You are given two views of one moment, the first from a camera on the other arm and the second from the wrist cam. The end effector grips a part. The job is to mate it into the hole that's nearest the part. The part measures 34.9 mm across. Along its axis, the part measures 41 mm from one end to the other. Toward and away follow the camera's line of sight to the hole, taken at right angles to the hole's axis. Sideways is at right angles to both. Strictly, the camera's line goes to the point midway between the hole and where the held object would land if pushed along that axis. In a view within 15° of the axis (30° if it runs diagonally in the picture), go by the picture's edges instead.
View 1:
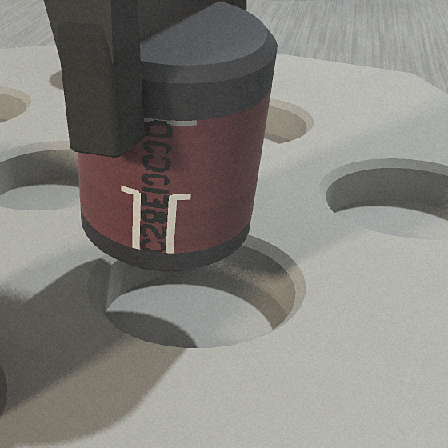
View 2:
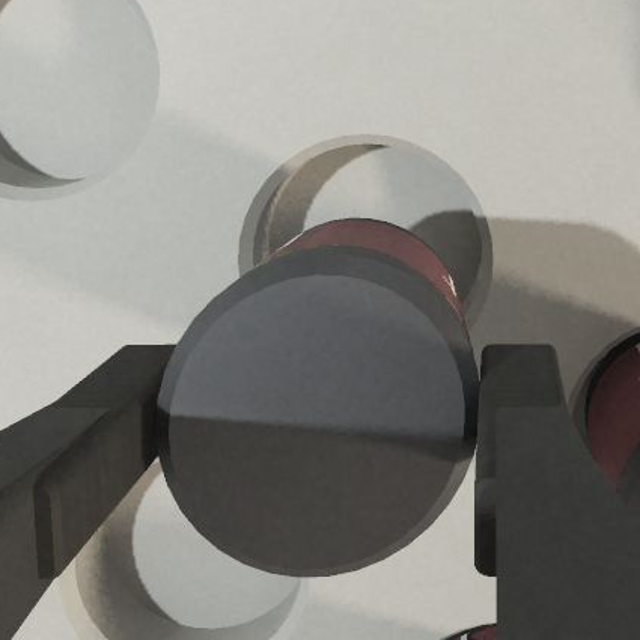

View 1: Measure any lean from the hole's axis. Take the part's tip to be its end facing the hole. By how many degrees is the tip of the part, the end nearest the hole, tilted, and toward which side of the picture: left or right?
4° to the left
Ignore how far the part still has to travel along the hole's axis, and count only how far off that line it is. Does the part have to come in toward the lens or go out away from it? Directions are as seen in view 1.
in
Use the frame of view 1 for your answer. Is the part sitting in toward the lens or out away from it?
out
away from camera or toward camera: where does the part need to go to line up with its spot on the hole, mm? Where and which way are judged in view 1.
toward camera, 2.7 mm
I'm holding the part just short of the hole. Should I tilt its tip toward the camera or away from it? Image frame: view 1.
Toward the camera.
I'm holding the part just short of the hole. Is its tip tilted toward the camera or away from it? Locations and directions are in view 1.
Away from the camera.
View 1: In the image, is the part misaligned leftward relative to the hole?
Yes
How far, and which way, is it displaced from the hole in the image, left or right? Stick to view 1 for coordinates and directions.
6.3 mm left
